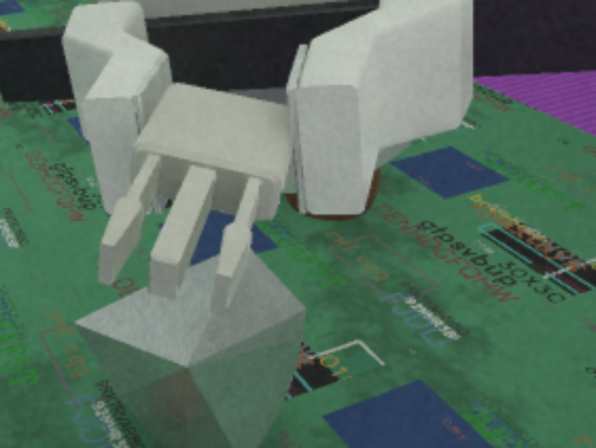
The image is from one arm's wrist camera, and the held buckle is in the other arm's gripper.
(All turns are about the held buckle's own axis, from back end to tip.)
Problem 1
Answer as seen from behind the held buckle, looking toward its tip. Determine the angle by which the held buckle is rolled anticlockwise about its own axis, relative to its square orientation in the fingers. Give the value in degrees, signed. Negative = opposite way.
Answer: +16

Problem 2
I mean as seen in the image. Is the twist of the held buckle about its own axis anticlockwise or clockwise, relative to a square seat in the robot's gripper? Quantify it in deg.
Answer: clockwise, 16°
